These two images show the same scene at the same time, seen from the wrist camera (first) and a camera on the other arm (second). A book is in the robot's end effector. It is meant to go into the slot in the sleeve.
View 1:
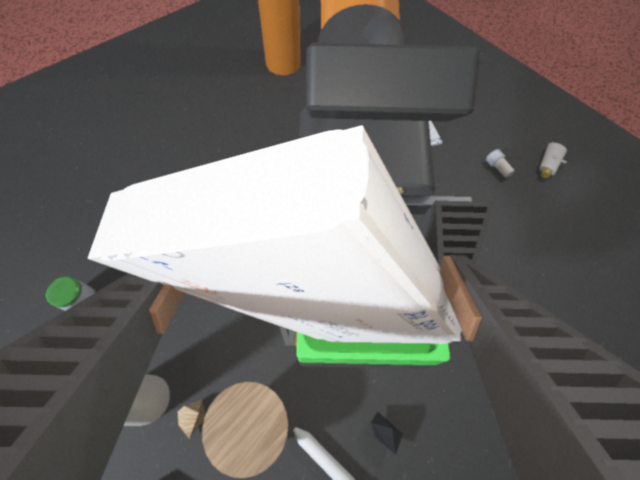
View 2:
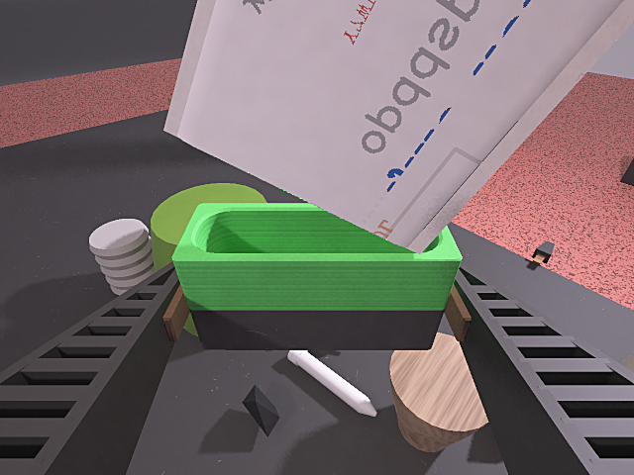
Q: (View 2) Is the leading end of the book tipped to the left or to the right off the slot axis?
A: left
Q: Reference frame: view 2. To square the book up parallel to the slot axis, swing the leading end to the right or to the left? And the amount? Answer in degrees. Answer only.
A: 28° right
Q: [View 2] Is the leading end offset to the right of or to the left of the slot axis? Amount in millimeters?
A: 2.9 mm left
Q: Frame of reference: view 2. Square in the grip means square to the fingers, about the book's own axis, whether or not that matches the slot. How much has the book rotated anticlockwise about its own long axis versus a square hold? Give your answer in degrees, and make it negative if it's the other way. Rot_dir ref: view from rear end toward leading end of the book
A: -4
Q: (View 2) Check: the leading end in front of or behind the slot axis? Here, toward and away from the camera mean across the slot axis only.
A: in front
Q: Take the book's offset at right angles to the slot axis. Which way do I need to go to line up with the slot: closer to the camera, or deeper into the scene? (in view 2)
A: Deeper into the scene.
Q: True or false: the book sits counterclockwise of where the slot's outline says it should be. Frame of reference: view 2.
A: False.
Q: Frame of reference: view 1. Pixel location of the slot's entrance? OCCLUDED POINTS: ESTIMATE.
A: x=372, y=330
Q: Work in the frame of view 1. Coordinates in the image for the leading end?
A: x=384, y=320
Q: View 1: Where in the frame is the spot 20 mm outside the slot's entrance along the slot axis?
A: x=379, y=321
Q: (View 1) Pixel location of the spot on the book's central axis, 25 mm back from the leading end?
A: x=363, y=307
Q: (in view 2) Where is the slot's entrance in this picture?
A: x=317, y=228
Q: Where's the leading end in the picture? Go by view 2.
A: x=304, y=180
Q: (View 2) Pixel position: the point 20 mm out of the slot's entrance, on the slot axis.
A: x=316, y=156
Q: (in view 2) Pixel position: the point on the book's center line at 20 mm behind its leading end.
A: x=348, y=101
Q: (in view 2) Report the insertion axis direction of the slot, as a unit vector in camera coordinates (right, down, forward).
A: [0.00, 0.79, 0.62]
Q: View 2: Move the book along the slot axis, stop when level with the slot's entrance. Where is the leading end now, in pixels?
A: x=305, y=231
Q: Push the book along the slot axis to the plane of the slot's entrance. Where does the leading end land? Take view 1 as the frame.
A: x=378, y=328
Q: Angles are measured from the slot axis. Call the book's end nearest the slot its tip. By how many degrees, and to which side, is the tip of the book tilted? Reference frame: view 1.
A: 28° to the right
